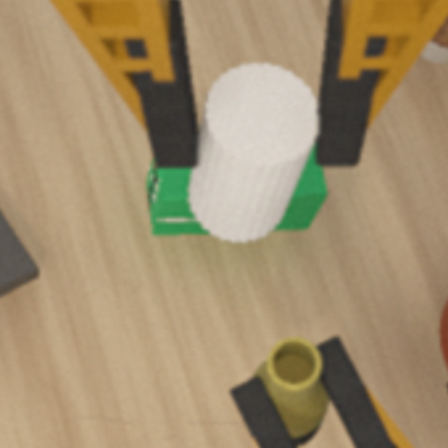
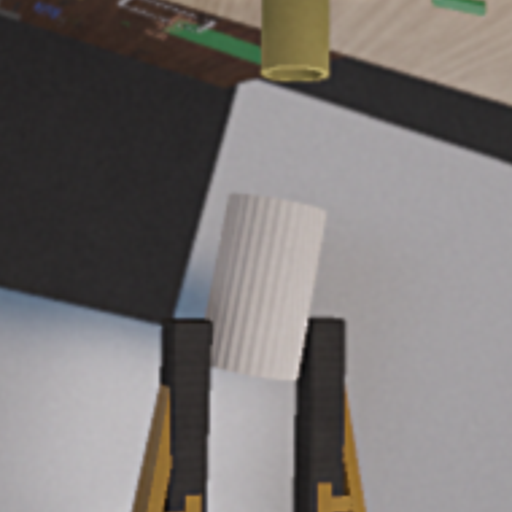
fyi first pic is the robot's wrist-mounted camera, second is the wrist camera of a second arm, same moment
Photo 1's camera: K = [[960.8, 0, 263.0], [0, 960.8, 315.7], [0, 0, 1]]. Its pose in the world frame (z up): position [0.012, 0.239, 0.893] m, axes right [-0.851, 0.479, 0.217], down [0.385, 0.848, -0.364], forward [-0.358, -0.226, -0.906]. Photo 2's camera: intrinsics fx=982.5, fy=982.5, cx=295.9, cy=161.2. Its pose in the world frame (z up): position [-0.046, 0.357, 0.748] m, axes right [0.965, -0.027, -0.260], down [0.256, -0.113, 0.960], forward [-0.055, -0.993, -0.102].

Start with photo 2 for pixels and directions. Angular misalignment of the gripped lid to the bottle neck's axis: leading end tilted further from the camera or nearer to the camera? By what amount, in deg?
0°
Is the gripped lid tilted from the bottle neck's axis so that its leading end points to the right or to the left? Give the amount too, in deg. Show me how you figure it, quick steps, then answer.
Leading end at (277, 203)
30 mm back along its center line: (247, 367)
If it were straight, that would be at (275, 369)
The difference has a component of 28.4 px to the left
At about 5.57 px/mm, that's 28.4 / 5.57 = 5.1 mm
Its back end leans asin(5.1 / 30) = 10° that way, so its leading end points to the right
Answer: 10° right
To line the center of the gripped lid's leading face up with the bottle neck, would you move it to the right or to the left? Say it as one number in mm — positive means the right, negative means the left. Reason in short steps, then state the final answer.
Leading end at (277, 203), bottle neck at (295, 74)
Gap along the axis ≈ 17.7 mm
Pushed straight on, it lands at (279, 108)
Its miss has a component of 15.3 px to the left
Scale that way ≈ 5.87 px/mm
Offset = 15.3 / 5.87 = 2.6 mm
Answer: 2.6
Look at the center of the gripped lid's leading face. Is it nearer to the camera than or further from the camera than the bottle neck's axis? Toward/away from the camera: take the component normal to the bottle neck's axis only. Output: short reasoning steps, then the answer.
Leading end at (277, 203), bottle neck at (295, 74)
Gap along the axis ≈ 17.7 mm
Pushed straight on, it lands at (279, 108)
Its miss has a component of 33.5 px further from the camera
Scale that way ≈ 1.12 px/mm
Offset = 33.5 / 1.12 = 29.9 mm
Answer: further
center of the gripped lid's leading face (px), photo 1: (237, 196)
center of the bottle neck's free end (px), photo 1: (294, 362)
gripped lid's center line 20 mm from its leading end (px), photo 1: (253, 145)
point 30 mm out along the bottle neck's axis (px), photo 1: (300, 326)
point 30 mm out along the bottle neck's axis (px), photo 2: (292, 268)
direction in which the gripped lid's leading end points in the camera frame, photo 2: [0.18, -0.98, 0.13]
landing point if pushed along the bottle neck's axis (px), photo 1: (239, 228)
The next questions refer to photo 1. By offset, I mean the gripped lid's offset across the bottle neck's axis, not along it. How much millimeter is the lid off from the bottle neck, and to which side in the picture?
11.4 mm to the left
